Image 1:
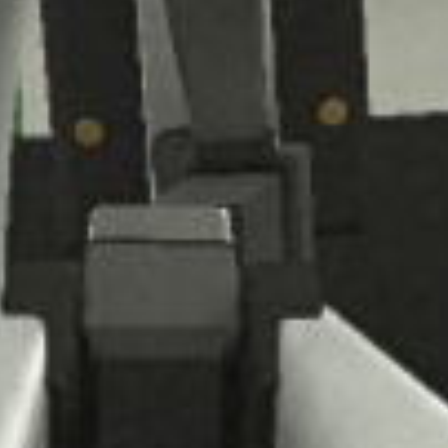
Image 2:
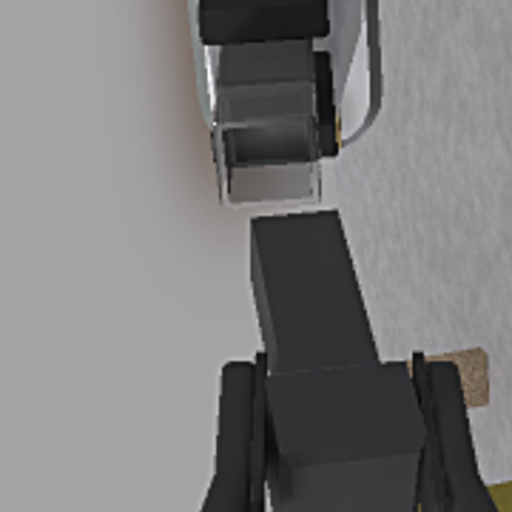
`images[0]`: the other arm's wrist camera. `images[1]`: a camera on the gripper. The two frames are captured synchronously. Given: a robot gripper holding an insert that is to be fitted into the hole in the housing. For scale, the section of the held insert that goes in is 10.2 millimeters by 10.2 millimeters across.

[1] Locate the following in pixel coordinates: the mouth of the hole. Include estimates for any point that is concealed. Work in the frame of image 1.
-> (159, 270)
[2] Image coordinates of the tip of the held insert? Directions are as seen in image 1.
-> (195, 254)
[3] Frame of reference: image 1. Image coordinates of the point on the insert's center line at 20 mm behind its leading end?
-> (231, 222)
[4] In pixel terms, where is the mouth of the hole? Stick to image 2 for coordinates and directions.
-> (267, 163)
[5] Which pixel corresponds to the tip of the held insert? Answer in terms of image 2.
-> (293, 245)
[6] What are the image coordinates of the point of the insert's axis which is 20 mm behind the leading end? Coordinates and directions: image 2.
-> (324, 376)
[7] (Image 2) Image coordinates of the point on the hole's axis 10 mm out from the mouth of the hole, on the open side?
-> (266, 203)
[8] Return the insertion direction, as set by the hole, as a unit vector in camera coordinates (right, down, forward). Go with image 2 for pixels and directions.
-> [0.00, -0.40, 0.92]
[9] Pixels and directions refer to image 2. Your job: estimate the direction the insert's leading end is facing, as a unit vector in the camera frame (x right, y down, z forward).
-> [-0.16, -0.59, 0.80]
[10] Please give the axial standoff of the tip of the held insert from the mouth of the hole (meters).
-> 0.0136
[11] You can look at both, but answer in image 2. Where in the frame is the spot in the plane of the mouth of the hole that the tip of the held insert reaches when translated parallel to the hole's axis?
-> (292, 188)
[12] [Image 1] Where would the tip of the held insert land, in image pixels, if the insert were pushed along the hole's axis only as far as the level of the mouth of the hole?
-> (199, 299)
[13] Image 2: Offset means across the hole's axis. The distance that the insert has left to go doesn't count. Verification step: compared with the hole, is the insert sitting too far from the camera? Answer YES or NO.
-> YES
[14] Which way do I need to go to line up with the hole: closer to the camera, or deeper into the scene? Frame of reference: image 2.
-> Closer to the camera.
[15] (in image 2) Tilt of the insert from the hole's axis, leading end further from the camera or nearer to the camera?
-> Nearer
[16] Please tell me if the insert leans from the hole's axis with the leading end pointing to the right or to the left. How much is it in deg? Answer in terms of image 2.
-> 9 deg left
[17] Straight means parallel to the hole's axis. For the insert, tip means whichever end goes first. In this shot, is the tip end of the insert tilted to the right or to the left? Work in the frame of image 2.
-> It's tilted to the left.
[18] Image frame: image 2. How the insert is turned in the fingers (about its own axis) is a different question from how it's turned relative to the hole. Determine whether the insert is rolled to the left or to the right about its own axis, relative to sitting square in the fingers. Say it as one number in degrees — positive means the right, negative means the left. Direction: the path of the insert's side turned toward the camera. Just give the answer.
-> 1
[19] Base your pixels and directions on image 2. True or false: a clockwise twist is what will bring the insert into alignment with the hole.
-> False
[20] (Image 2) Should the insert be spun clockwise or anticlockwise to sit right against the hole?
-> anticlockwise
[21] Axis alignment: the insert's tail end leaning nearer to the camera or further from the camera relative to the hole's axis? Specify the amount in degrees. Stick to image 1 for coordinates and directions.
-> 9 deg further
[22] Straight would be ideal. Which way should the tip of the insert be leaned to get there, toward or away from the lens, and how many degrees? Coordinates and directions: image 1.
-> Away from the lens, 9°
